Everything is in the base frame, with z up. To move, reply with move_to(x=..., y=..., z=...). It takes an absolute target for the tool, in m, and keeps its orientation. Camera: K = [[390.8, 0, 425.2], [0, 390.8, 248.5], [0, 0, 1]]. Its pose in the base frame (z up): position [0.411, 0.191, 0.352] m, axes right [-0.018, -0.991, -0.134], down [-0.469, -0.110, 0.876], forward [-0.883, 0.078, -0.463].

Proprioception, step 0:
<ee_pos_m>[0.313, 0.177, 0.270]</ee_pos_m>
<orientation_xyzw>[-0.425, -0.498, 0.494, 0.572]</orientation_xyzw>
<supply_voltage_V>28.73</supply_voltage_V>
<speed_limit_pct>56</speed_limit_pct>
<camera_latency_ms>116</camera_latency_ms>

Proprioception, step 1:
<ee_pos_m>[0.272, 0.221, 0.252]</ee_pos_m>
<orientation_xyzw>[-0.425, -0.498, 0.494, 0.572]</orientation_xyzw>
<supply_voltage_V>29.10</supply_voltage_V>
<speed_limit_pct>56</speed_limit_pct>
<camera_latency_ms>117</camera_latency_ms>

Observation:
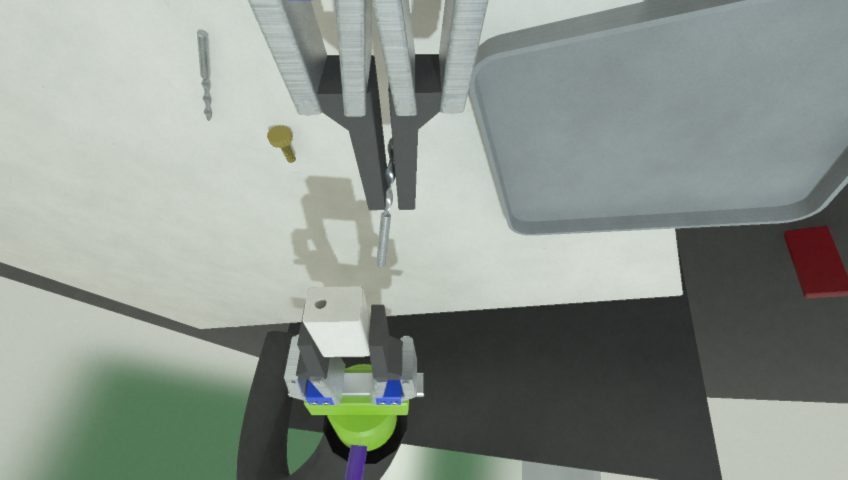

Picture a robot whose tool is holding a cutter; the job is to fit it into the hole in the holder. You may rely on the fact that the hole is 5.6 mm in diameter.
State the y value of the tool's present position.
0.221 m
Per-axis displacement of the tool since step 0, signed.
[-0.041, 0.044, -0.018]
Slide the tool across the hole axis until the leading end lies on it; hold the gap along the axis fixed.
move_to(x=0.275, y=0.246, z=0.273)
